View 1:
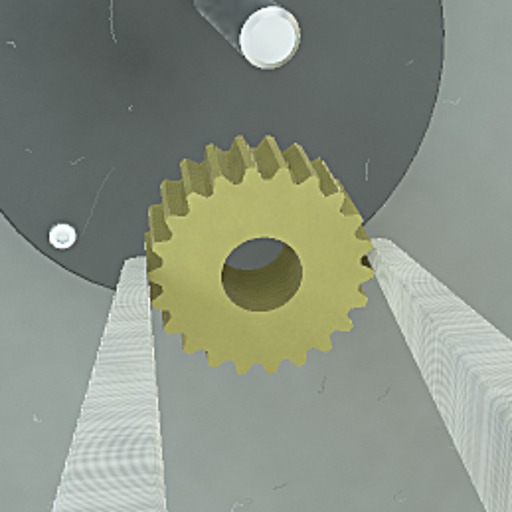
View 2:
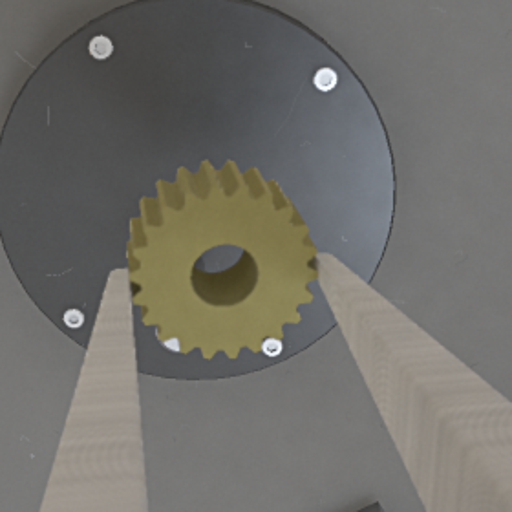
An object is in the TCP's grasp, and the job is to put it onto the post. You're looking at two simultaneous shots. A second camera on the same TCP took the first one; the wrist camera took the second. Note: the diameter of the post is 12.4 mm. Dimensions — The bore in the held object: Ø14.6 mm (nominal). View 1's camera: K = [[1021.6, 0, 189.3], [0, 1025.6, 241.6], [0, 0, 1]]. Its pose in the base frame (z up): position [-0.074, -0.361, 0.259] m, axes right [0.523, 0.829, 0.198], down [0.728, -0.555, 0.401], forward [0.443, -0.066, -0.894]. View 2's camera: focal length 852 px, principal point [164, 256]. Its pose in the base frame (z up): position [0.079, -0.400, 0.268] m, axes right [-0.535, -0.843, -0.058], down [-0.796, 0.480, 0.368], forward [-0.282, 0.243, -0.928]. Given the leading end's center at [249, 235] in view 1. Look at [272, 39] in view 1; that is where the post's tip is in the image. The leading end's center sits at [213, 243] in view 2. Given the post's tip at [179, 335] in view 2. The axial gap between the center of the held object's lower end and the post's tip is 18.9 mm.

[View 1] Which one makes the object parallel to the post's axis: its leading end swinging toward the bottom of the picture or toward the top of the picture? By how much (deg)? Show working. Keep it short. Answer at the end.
Leading end at [249, 235]
10 mm back along its center line: [255, 256]
If it were straight, that would be at [262, 257]
The difference has a component of 1.1 px toward the top of the picture
At about 4.9 px/mm, that's 1.1 / 4.9 = 0.2 mm
Its tail end leans asin(0.2 / 10) = 1° that way, so its leading end points toward the bottom of the picture
=> 1° up
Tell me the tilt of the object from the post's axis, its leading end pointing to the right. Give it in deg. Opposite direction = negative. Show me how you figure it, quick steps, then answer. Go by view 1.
Leading end at [249, 235]
10 mm back along its center line: [255, 256]
If it were straight, that would be at [262, 257]
The difference has a component of 6.7 px to the left
At about 5.23 px/mm, that's 6.7 / 5.23 = 1.3 mm
Its tail end leans asin(1.3 / 10) = 7° that way, so its leading end points to the right
=> 7
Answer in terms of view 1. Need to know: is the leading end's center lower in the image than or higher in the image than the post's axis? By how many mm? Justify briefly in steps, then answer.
Leading end at [249, 235], post at [272, 39]
Gap along the axis ≈ 18.9 mm
Pushed straight on, it lands at [226, 200]
Its miss has a component of 157.7 px toward the bottom of the picture
Scale that way ≈ 4.7 px/mm
Offset = 157.7 / 4.7 = 33.6 mm
=> 33.6 mm lower
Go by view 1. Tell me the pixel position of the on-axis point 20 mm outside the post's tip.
[302, 64]
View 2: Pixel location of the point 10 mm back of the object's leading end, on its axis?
[219, 260]
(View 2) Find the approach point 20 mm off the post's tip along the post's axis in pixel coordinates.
[175, 372]
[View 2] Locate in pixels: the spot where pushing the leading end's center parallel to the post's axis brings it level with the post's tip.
[214, 217]
